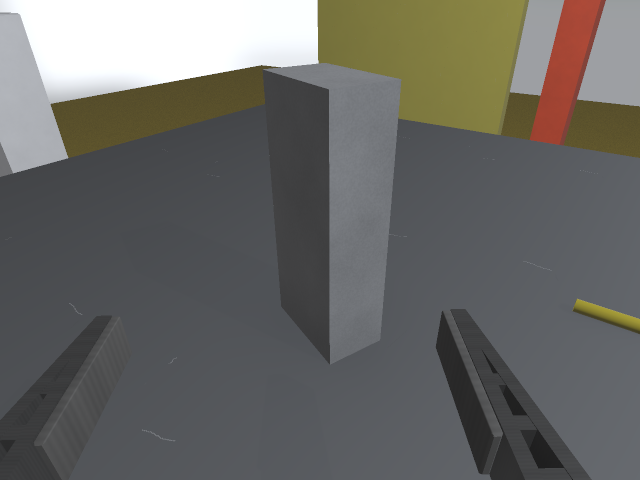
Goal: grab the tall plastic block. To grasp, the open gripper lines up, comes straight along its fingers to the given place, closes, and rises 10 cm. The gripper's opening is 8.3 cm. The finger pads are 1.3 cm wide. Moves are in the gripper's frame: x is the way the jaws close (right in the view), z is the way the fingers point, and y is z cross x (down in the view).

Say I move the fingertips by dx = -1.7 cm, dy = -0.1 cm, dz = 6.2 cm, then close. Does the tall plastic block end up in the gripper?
No.

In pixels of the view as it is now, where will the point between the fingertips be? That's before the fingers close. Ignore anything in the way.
[250, 220]

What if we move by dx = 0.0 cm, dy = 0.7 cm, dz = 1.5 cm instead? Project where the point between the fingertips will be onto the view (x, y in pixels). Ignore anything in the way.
[286, 315]

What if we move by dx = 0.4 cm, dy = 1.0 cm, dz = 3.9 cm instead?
[301, 275]

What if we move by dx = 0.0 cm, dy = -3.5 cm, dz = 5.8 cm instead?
[287, 137]

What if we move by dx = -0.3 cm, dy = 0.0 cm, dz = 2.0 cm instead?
[276, 287]
